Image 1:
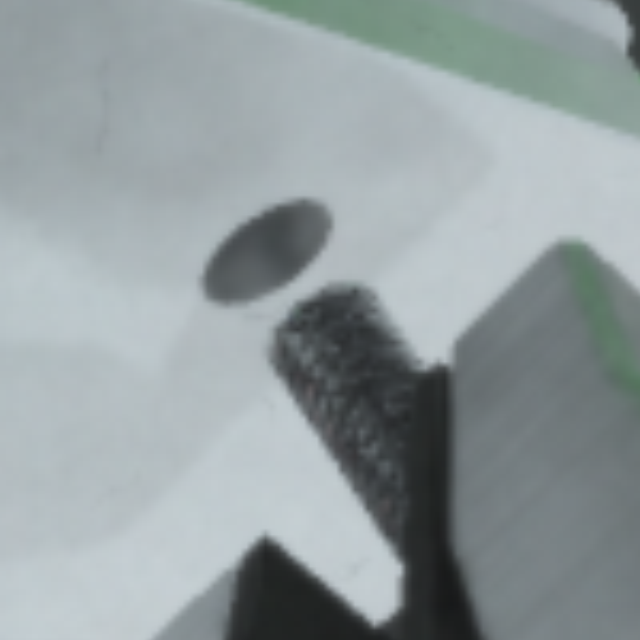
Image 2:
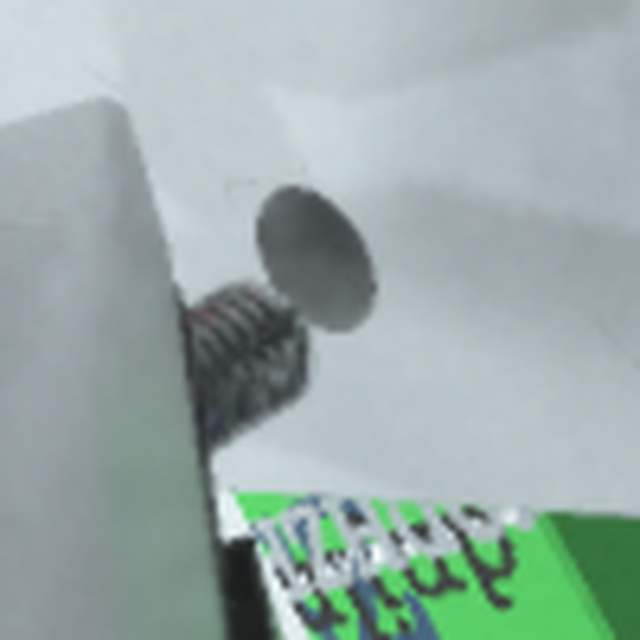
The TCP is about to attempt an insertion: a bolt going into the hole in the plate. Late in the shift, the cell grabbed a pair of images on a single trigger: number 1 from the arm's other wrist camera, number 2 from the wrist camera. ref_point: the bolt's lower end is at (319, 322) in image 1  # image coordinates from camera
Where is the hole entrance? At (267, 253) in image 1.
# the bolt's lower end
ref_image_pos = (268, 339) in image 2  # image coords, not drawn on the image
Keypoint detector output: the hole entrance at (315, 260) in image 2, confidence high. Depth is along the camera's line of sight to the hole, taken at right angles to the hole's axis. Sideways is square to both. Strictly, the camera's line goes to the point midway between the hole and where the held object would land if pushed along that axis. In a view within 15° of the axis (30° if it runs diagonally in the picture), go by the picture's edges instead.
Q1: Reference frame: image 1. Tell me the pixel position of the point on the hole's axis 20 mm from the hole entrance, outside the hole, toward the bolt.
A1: (494, 573)
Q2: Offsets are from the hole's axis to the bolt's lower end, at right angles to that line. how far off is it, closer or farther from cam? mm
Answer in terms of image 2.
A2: closer, 1.8 mm
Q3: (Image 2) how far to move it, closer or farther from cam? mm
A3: farther, 1.8 mm
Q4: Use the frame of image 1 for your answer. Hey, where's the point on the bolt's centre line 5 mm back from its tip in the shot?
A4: (373, 404)
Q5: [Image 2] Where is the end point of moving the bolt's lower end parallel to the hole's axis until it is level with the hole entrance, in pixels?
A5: (360, 283)
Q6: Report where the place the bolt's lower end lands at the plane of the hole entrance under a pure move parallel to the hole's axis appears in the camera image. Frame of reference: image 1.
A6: (253, 228)
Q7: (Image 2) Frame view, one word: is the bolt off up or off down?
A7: down
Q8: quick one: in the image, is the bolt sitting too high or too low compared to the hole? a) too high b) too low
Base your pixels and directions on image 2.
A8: b
